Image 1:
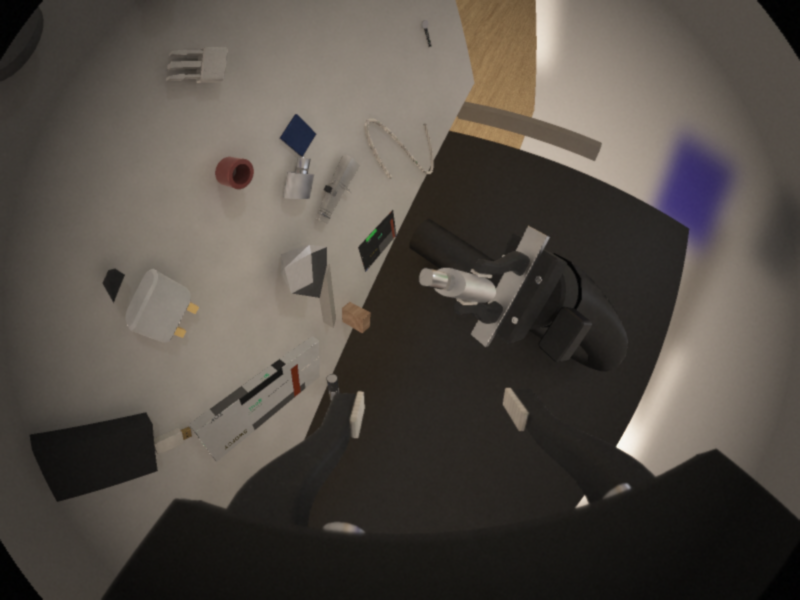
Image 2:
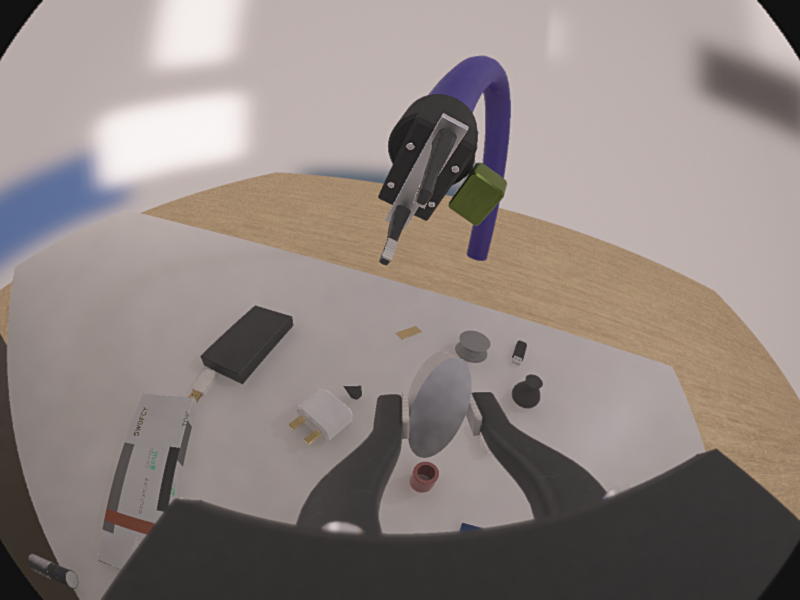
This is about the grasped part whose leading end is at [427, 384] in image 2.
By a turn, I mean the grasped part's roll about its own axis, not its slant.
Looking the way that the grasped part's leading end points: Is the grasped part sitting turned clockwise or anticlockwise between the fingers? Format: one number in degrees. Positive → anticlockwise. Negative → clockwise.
-19.8
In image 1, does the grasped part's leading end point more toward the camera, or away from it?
toward
